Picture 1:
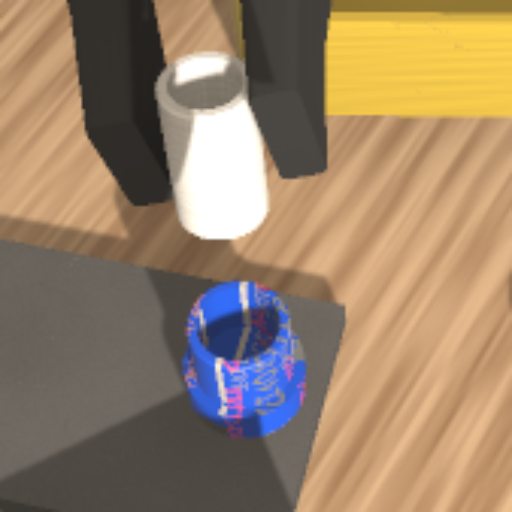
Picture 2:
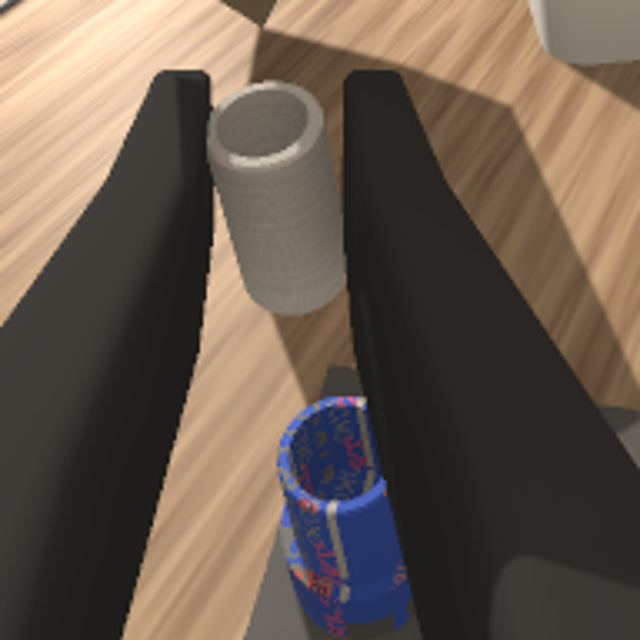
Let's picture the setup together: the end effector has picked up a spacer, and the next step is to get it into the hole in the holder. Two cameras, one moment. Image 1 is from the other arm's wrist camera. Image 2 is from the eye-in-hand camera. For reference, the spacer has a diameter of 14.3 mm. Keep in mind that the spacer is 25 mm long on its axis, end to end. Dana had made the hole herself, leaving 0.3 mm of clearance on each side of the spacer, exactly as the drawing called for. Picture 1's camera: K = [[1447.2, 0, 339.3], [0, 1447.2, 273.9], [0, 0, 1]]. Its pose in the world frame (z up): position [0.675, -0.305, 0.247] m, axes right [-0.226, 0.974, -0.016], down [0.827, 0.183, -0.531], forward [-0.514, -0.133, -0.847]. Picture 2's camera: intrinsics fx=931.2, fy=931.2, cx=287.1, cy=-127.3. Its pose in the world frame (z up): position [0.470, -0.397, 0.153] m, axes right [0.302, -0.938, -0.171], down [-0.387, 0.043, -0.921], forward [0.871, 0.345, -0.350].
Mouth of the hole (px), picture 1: [238, 323]
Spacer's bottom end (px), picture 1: [222, 205]
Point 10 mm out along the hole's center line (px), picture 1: [233, 293]
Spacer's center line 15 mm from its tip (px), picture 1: [212, 135]
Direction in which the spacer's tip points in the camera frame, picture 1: [0.04, 0.65, 0.76]
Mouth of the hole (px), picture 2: [339, 450]
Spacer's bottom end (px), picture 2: [296, 265]
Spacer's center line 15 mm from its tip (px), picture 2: [276, 183]
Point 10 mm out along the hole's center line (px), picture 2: [328, 400]
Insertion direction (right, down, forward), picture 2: [0.17, 0.92, 0.35]
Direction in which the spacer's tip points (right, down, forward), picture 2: [0.16, 0.86, 0.48]
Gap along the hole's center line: 35.0 mm
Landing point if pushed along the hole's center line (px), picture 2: [337, 455]
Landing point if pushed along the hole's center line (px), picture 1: [239, 319]

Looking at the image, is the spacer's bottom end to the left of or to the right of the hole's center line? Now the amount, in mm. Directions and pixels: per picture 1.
Right, 0.3 mm

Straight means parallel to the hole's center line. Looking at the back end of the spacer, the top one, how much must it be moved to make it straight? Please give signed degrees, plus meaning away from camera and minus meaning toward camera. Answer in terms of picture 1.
-8°

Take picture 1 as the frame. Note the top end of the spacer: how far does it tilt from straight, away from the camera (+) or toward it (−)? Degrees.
8°

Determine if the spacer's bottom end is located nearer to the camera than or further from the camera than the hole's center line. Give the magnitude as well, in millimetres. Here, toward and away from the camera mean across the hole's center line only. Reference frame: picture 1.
Further, 0.7 mm
